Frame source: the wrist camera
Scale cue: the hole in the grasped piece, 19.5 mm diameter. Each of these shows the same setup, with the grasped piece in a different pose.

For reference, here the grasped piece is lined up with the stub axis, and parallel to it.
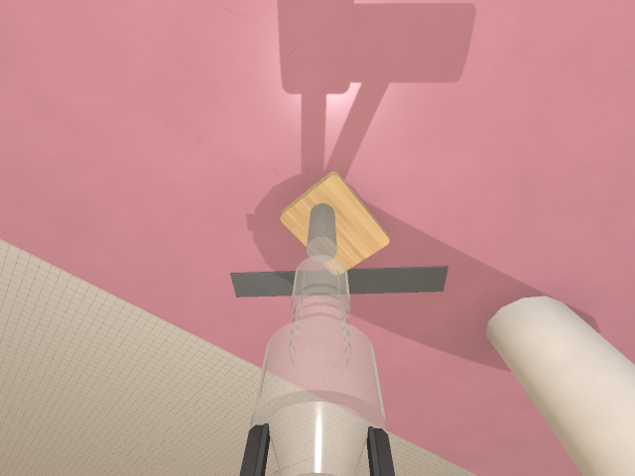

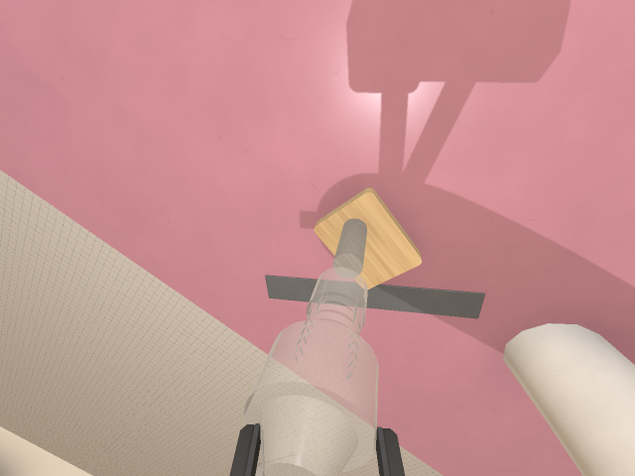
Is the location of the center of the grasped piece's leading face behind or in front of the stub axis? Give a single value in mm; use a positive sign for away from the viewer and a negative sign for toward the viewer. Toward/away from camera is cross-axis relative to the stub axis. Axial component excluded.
-3.9
